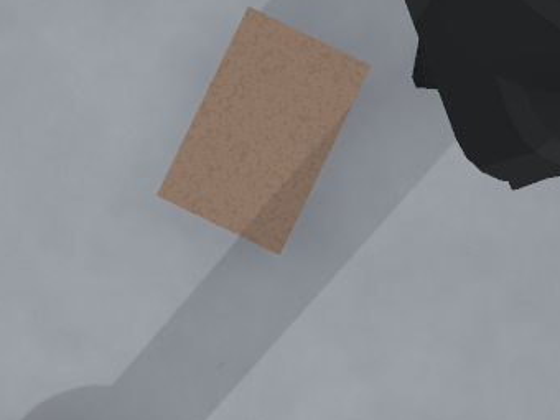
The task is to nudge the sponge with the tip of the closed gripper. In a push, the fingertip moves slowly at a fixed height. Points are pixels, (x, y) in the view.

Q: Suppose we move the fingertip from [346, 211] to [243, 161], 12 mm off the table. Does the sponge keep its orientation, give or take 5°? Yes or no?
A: No
